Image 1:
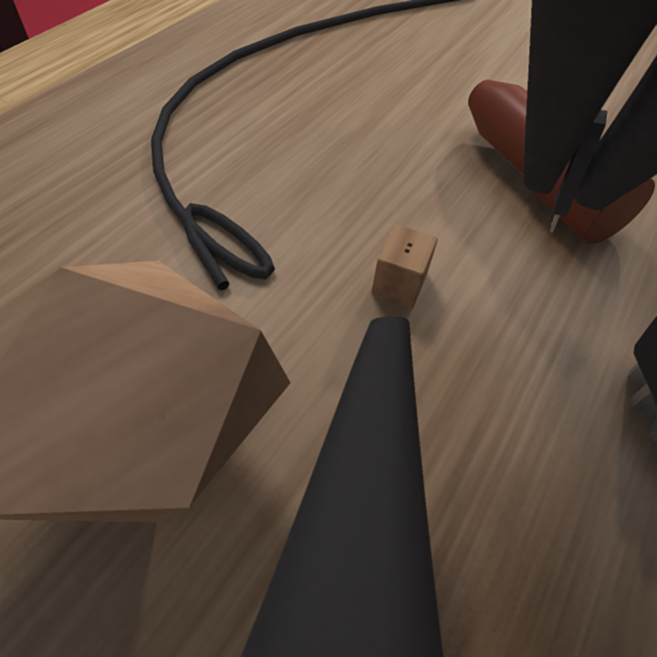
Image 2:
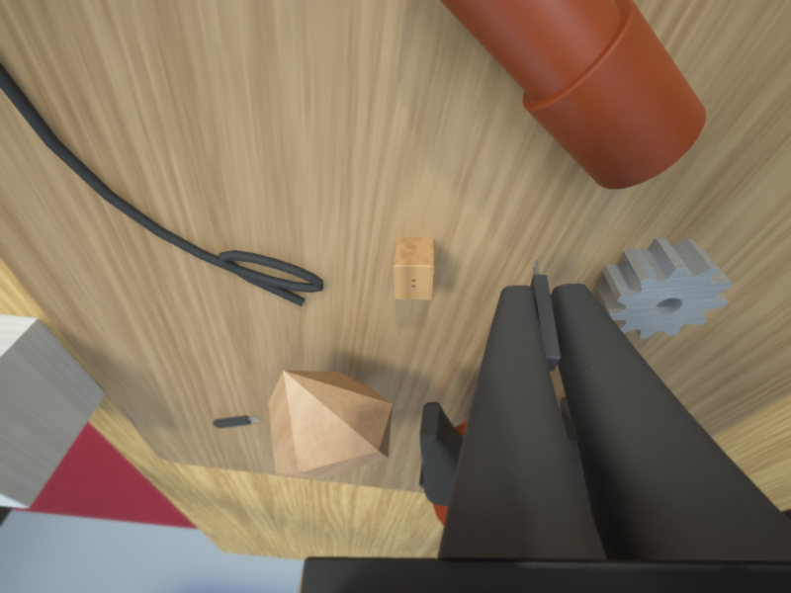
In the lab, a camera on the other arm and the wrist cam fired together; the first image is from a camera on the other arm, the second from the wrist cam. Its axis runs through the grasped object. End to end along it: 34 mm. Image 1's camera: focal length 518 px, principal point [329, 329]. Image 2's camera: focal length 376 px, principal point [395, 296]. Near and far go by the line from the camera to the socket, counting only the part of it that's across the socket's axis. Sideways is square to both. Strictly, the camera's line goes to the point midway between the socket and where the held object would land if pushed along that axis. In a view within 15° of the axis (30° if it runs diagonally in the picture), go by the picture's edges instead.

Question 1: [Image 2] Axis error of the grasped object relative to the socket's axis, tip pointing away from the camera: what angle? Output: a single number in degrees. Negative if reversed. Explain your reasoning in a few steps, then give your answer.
If it were straight, the grasped object would be seen about 43° from end-on
It's seen about 43° from end-on
Its rear end leans 43 - 43 = 0°
Answer: 0
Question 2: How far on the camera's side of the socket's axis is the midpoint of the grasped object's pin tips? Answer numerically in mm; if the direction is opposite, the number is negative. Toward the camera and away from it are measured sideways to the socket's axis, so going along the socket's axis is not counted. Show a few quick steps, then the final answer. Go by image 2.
Image 2: tip at [535, 264], socket at [414, 283]
Image 1: tip at [552, 228], socket at [408, 247]
Let g be the gap along the axis, d the offset away from image 2's camera, and s the offset to the right in image 2
s ≈ 37.3 mm
In image 2 it looks -7.0 mm out along the axis: 0.69 g + 0.71 d - 0.15 s = -7.0
In image 1 it looks 13.9 mm out along the axis: 0.71 g - 0.7 d + 0.04 s = 13.9
Solving: g = 7.9 mm, d = -9.7 mm
Answer: 9.7
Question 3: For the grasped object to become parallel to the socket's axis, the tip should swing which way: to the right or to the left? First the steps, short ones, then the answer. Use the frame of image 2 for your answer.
Tip at [535, 264]
30 mm back along its center line: [547, 351]
If it were straight, that would be at [560, 349]
The difference has a component of 12.9 px to the left
At about 4.57 px/mm, that's 12.9 / 4.57 = 2.8 mm
Its rear end leans asin(2.8 / 30) = 5° that way, so its tip points to the right
Answer: Left
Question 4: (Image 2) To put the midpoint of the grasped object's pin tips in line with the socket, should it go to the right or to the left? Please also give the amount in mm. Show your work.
Tip at [535, 264], socket at [414, 283]
Gap along the axis ≈ 8.0 mm
Pushed straight in, it lands at [529, 247]
Its miss has a component of 118.9 px to the right
Scale that way ≈ 3.19 px/mm
Offset = 118.9 / 3.19 = 37.3 mm
Answer: Left, 37.3 mm
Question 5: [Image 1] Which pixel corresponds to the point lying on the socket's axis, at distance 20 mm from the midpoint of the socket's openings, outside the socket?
[422, 191]
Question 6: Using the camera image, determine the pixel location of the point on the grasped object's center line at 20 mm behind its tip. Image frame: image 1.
[577, 167]
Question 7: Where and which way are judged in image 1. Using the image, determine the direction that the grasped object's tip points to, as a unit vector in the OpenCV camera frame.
[0.04, 0.58, 0.81]
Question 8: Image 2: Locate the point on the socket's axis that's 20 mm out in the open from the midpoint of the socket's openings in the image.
[412, 329]
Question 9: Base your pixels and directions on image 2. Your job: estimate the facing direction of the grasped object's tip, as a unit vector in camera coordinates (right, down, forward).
[0.15, -0.73, 0.66]
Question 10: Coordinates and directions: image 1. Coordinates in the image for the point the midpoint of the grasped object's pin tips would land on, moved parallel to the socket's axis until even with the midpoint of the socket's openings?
[540, 248]
